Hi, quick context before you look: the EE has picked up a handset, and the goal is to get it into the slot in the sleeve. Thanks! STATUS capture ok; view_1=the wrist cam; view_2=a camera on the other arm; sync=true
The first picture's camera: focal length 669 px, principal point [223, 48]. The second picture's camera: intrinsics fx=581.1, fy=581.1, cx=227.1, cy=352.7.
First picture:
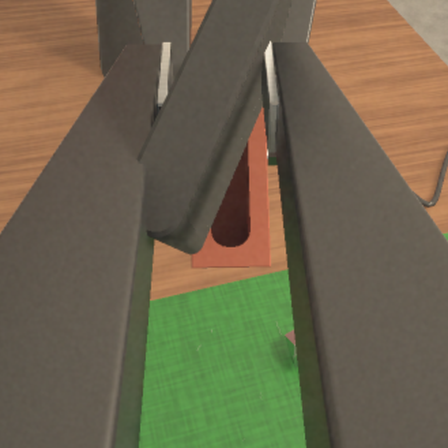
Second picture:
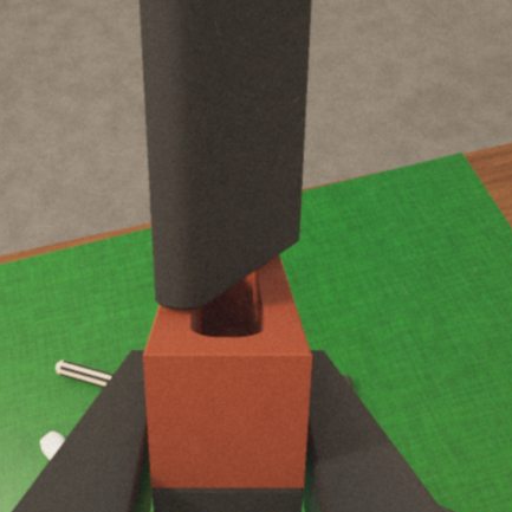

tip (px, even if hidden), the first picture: [221, 165]
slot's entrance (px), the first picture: [229, 148]
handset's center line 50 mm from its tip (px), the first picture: [222, 138]
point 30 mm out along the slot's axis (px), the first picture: [230, 131]
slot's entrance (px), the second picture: [227, 279]
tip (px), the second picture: [239, 267]
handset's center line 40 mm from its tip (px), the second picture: [241, 70]
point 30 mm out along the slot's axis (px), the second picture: [227, 132]
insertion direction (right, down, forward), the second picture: [0.00, 0.91, 0.41]
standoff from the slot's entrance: 1 mm
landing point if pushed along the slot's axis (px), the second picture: [239, 271]
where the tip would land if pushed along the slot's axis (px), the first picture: [221, 165]

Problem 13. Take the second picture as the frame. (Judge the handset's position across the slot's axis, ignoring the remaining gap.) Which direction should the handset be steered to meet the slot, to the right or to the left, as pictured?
It should be steered to the left.

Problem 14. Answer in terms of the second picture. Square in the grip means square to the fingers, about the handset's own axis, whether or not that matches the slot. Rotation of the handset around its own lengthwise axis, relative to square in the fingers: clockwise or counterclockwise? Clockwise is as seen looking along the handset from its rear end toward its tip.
clockwise

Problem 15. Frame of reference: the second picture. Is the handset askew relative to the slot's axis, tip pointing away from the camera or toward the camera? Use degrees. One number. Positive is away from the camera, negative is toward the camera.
0

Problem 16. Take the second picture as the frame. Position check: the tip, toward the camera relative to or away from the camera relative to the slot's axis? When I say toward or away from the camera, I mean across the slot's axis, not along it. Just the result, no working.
away

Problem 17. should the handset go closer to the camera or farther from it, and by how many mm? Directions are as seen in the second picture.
closer to the camera, 6 mm

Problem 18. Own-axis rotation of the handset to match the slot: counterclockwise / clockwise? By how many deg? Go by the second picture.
counterclockwise, 24°
